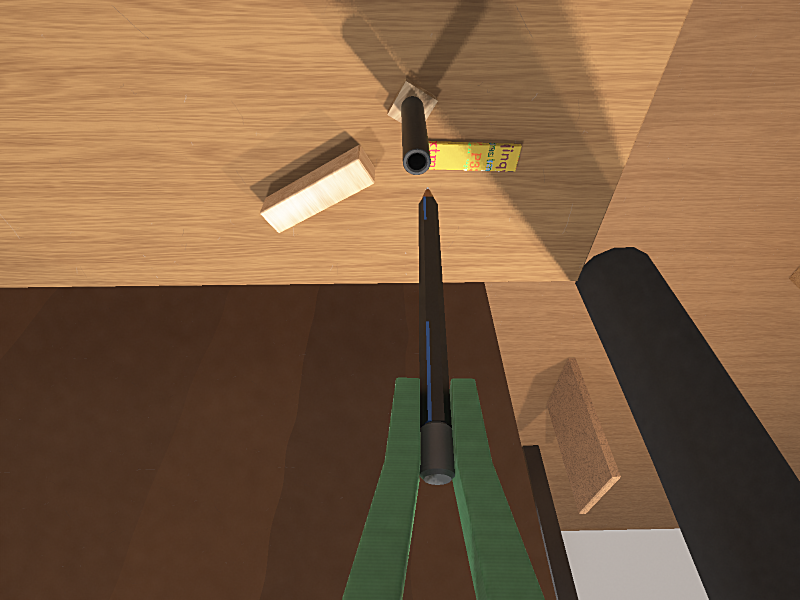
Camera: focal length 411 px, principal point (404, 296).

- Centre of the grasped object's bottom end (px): (427, 187)
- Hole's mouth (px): (416, 162)
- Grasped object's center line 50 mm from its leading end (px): (429, 250)
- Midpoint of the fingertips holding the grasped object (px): (434, 391)
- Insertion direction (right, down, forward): [-0.02, -0.71, 0.70]
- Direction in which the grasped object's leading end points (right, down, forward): [0.02, -0.71, 0.70]
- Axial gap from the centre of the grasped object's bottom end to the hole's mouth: 26.4 mm
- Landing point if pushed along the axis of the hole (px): (424, 162)
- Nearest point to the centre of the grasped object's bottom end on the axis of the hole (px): (419, 187)
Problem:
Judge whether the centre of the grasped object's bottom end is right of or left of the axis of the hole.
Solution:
Right
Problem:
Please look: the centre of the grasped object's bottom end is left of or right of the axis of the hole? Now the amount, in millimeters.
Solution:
Right, 4.3 mm
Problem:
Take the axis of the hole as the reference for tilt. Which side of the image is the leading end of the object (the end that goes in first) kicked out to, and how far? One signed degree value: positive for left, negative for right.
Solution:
-2°
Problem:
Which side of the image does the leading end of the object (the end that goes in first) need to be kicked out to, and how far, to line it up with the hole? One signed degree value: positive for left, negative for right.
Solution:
2°
